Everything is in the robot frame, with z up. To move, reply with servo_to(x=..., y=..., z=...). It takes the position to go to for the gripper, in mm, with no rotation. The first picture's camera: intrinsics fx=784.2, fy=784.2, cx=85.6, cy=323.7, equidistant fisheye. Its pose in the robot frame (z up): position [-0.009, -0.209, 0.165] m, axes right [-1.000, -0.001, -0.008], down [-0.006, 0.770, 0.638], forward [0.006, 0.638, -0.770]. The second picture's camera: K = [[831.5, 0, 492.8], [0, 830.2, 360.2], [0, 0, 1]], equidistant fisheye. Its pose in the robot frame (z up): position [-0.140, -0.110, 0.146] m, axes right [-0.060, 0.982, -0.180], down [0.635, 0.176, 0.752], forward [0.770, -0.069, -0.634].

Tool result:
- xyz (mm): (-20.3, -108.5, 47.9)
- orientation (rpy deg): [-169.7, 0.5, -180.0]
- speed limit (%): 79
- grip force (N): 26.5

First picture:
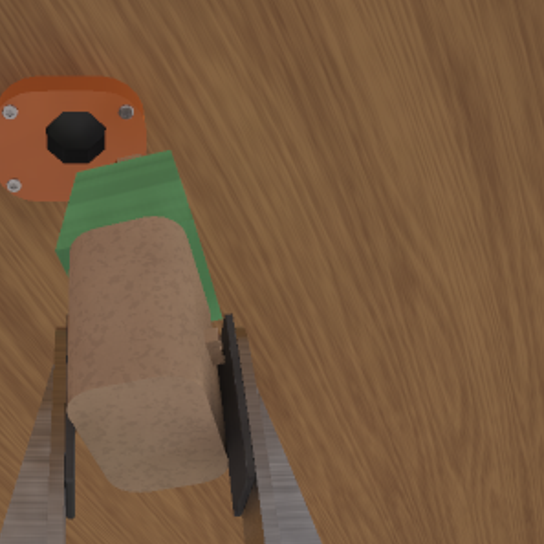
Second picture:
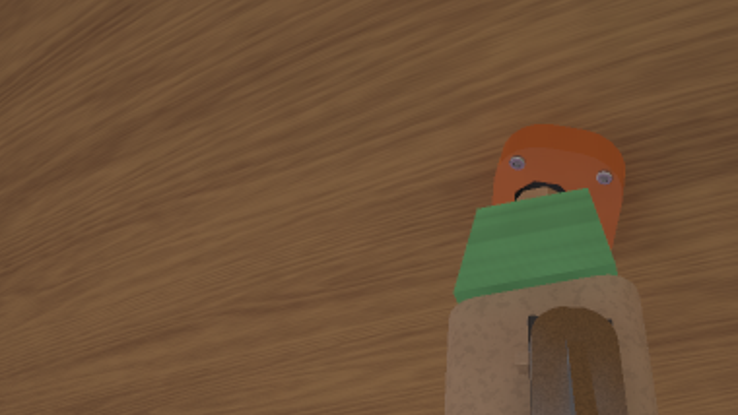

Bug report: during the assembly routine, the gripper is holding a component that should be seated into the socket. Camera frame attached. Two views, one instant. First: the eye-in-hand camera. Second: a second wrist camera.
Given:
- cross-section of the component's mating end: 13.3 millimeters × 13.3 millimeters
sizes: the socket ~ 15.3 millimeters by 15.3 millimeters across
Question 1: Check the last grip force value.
26.5 N
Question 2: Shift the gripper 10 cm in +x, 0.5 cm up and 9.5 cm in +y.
servo_to(x=79.7, y=-13.5, z=52.9)
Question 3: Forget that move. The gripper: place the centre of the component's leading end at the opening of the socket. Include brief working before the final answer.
Now at (-20.3, -108.5, 47.9)
Move by (14.6, -0.5, -19.3)
x: -20.3 + 14.6 = -5.7
y: -108.5 - 0.5 = -109.0
z: 47.9 - 19.3 = 28.6
Answer: servo_to(x=-5.7, y=-109.0, z=28.6)
